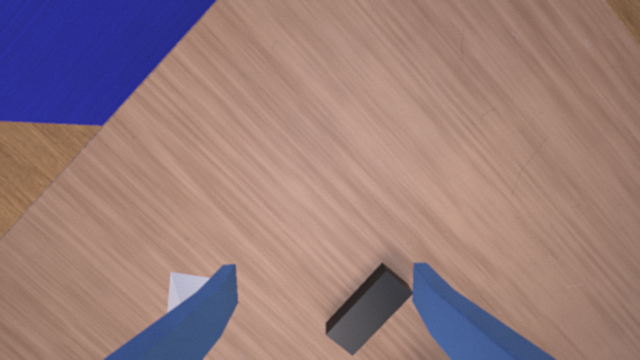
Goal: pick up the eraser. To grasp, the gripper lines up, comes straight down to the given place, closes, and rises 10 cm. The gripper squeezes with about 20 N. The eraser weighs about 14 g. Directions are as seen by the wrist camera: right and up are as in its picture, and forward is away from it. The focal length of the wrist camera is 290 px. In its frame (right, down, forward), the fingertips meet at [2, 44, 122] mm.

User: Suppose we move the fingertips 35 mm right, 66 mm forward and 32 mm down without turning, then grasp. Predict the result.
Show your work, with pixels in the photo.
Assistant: Open fingertips: [320, 297] and [434, 296]
Their height above the table: 8 mm
Way in: clear.
The fingers overlap it by 5 mm from their tips.
Width at the pads: 41 mm
Once gripped, the pads press on it head-on.
Weight: about 14 g
Center of mass: [367, 308], 12 mm horizontally from the middle of where it's gripped
The pads can hold that.
Answer: It's held firmly, and lifts cleanly.

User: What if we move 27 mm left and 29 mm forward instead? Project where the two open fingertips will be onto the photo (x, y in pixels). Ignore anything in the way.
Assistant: [202, 264] and [343, 262]

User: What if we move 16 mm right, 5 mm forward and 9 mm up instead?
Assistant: [277, 260] and [445, 258]
